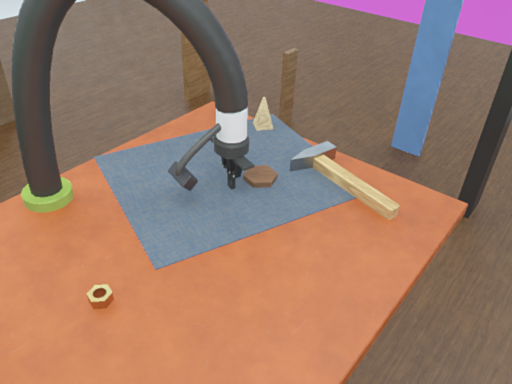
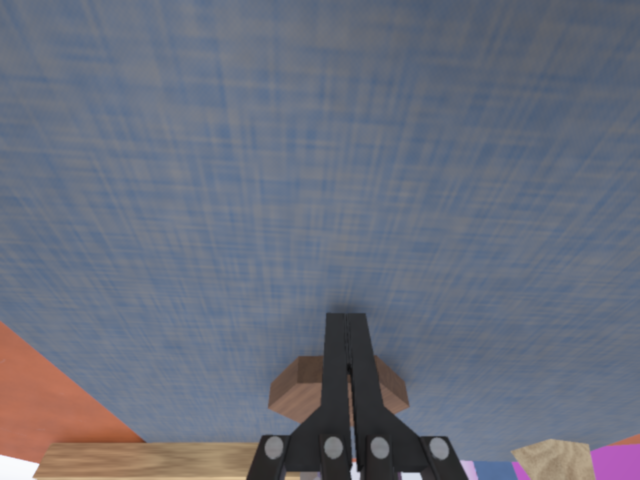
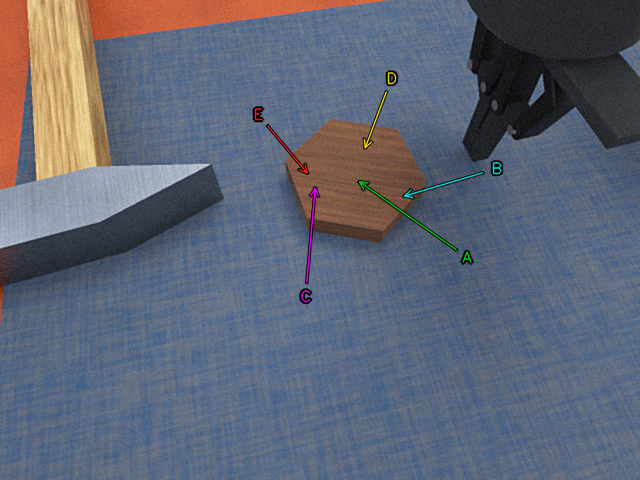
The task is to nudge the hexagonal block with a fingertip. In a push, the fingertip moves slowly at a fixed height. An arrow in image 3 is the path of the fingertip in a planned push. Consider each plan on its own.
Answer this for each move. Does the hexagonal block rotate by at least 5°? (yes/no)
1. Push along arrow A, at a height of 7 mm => no
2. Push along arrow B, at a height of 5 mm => yes
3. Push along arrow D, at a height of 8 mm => no
